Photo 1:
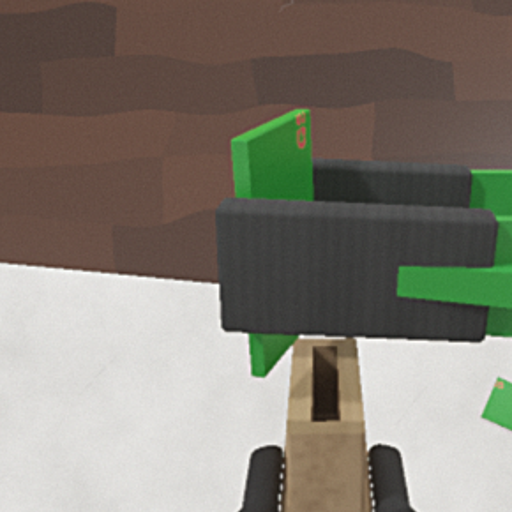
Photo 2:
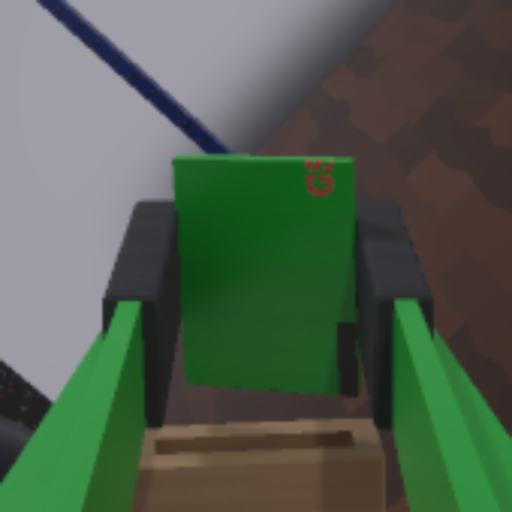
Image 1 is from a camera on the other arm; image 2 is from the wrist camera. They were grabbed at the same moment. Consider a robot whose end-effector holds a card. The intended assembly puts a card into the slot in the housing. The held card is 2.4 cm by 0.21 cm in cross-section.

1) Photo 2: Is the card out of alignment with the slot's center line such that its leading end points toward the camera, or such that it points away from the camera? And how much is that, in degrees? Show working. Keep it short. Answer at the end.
Leading end at (271, 388)
30 mm back along its center line: (262, 172)
If it were straight, that would be at (265, 173)
The difference has a component of 1.4 px away from the camera
At about 2.04 px/mm, that's 1.4 / 2.04 = 0.7 mm
Its rear end leans asin(0.7 / 30) = 1° that way, so its leading end points toward the camera
Final answer: Toward, 1 degree

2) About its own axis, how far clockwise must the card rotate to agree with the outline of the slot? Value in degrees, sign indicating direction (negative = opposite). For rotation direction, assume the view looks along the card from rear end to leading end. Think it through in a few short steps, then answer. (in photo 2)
Across its leading end, its midline runs from (187, 381) to (360, 395)
Matched to the slot, that would run from (183, 393) to (360, 383)
So it's rolled about 18° clockwise
Final answer: -18

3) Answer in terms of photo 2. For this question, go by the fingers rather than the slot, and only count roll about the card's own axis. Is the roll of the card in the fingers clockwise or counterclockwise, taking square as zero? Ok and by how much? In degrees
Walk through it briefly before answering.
Across its leading end, its midline runs from (187, 381) to (360, 395)
Square in the fingers, that would run from (183, 390) to (361, 385)
So it's rolled about 14° clockwise
Final answer: Clockwise, 14 degrees

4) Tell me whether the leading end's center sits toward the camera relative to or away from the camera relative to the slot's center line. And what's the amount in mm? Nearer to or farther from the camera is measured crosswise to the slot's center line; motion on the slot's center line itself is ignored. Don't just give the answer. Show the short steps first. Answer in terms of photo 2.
Photo 2: leading end at (271, 388), slot at (254, 442)
Photo 1: leading end at (287, 344), slot at (325, 380)
Let g be the gap along the axis, d the offset away from photo 2's camera, and s the offset to the right in photo 2
s ≈ 2.5 mm
In photo 2 it looks 7.0 mm out along the axis: 0.88 g + 0.48 d = 7.0
In photo 1 it looks -5.7 mm across the axis (right is positive): -1.0 d + 0.05 s = -5.7
Solving: g = 4.8 mm, d = 5.8 mm
Final answer: Away, 5.8 mm
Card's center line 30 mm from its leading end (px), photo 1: (275, 138)
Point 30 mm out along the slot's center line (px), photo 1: (323, 179)
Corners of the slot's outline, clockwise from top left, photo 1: (312, 346), (337, 346), (340, 421), (310, 421)
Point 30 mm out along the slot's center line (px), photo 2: (247, 223)
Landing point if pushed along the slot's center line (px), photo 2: (272, 420)
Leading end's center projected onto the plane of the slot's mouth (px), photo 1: (288, 372)

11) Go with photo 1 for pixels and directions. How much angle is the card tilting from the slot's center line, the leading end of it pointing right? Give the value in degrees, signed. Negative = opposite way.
+1
